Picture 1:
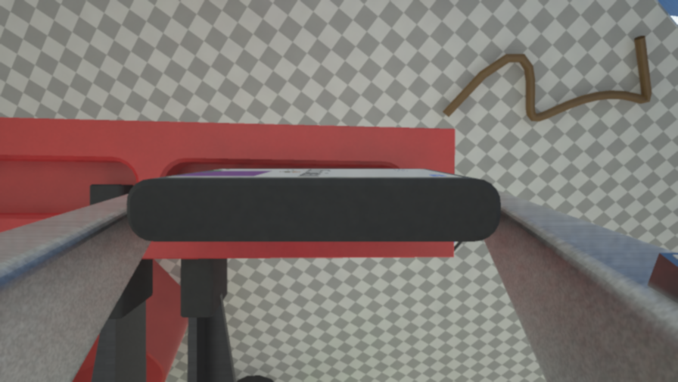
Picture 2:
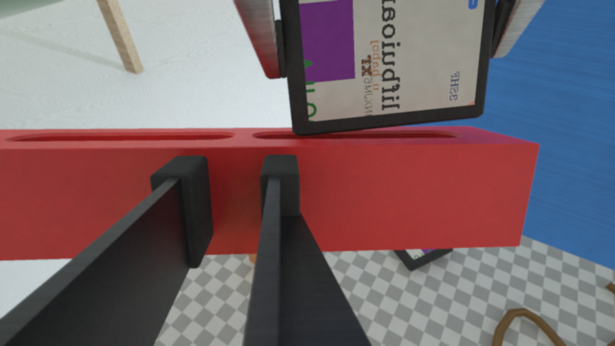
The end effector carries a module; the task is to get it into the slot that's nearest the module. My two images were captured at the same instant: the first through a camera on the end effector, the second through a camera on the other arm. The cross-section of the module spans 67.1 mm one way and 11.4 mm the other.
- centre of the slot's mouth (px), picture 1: (286, 189)
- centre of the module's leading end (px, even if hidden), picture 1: (323, 188)
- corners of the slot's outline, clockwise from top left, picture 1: (163, 161), (404, 165), (403, 216), (162, 215)
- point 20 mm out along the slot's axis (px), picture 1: (284, 189)
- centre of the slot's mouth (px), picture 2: (356, 134)
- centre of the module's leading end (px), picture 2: (387, 124)
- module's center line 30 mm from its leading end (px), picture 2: (387, 31)
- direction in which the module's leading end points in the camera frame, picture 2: [0.09, 0.92, 0.37]
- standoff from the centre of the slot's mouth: 3 mm
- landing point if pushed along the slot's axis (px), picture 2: (386, 133)
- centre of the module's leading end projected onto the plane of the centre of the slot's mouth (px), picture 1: (323, 188)

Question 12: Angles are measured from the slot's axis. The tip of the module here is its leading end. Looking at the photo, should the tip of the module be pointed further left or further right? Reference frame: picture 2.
It should be pointed further left.

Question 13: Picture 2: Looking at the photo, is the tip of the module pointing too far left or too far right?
It's pointing too far right.

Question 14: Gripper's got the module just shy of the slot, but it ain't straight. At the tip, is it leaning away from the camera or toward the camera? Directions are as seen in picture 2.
Away

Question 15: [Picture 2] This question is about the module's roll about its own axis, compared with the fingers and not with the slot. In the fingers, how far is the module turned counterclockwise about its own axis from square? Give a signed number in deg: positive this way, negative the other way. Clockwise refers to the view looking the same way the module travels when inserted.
0

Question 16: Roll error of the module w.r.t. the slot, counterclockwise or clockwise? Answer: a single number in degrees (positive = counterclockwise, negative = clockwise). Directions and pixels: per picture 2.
1

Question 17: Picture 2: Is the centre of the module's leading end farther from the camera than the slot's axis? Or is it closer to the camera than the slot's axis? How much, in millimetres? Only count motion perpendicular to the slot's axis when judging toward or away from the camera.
farther, 3 mm

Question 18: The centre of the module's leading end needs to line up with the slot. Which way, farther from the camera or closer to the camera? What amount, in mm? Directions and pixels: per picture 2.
closer, 3 mm

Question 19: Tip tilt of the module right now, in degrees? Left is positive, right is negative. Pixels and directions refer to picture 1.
-6°

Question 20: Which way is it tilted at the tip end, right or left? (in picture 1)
right
